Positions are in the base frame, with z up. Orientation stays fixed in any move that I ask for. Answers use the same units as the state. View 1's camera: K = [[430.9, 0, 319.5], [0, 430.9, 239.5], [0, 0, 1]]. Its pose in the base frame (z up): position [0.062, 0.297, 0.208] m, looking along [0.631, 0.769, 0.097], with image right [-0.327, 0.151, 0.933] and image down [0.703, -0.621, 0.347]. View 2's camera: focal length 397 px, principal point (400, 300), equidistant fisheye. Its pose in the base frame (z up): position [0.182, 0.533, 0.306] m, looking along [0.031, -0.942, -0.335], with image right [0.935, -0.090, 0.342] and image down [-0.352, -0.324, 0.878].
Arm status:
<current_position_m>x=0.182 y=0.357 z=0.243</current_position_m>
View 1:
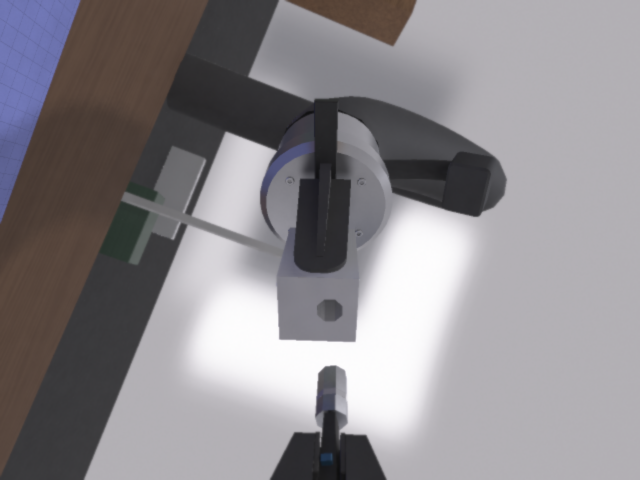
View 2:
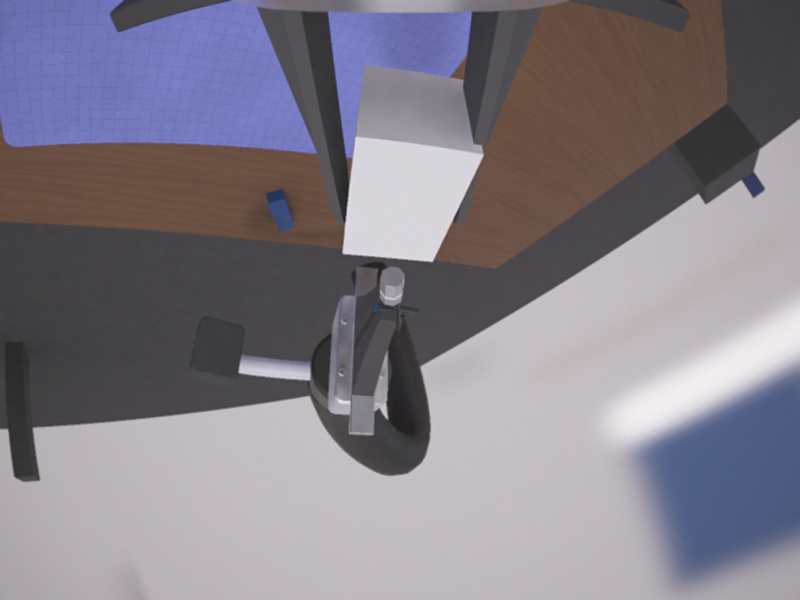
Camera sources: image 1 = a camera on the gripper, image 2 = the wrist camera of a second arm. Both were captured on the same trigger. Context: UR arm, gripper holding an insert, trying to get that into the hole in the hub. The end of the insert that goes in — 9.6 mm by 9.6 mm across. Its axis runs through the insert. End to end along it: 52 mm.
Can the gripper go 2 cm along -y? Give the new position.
x=0.182 y=0.337 z=0.243

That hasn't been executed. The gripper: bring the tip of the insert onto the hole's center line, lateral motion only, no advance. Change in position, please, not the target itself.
x=-0.005 y=0.001 z=-0.004
